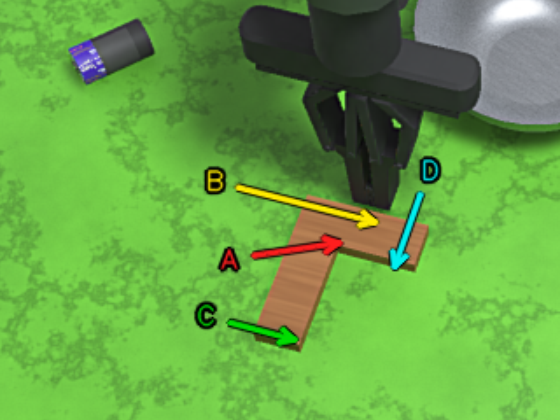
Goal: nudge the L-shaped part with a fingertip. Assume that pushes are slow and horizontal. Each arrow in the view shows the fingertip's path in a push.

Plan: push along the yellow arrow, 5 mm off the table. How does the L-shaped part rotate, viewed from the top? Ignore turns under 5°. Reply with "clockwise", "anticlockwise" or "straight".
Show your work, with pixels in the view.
The push goes from (238, 187) to (374, 222).
In the view, it goes mostly right.
The center of mass is at (330, 261).
The push's line passes above the center of mass.
Pushing right, above the center of mass, turns it clockwise.
Answer: clockwise
